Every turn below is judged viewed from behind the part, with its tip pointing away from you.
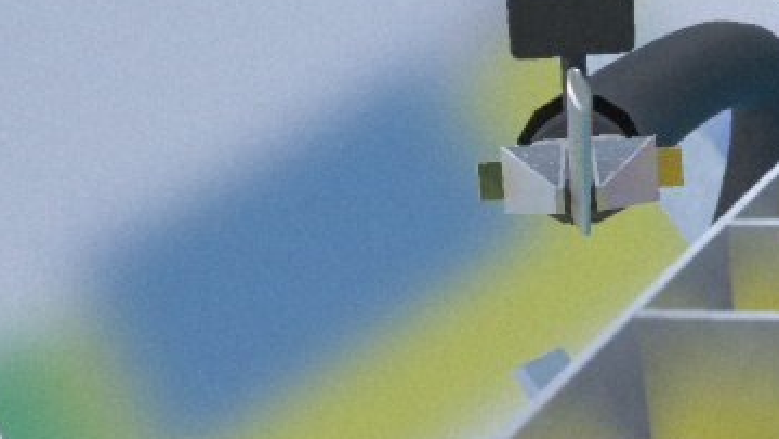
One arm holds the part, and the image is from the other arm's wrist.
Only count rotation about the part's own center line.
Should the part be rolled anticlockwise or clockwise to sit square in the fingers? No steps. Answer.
anticlockwise
